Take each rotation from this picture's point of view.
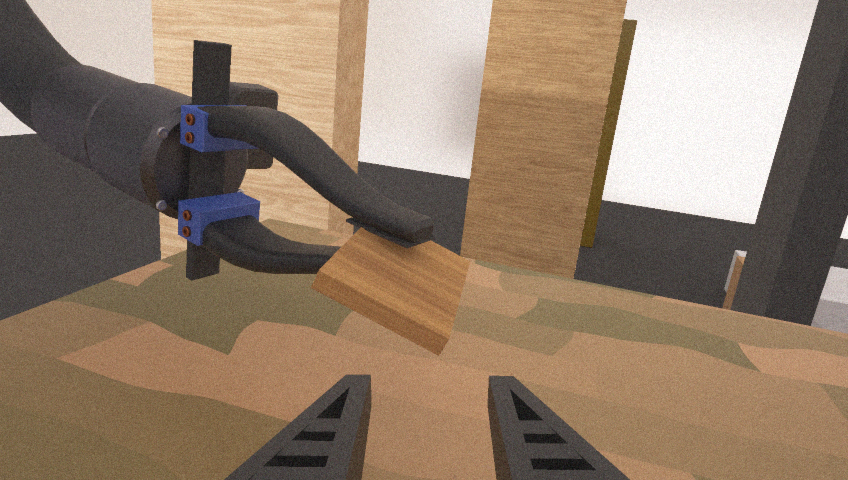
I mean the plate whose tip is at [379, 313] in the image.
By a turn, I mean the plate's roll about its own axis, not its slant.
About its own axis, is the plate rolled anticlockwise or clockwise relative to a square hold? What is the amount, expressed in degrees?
Clockwise, 16 deg
